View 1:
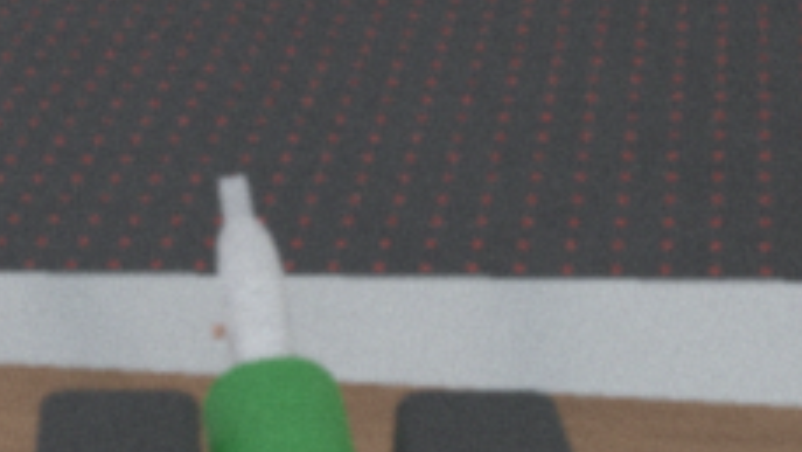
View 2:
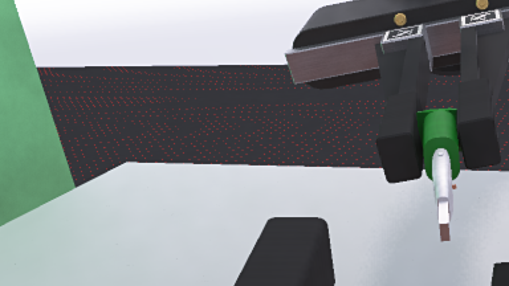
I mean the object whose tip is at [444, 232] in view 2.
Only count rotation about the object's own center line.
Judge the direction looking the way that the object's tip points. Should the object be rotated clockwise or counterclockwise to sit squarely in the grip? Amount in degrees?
Clockwise, 8 degrees
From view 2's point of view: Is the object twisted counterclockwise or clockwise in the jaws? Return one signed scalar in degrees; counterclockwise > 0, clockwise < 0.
-8
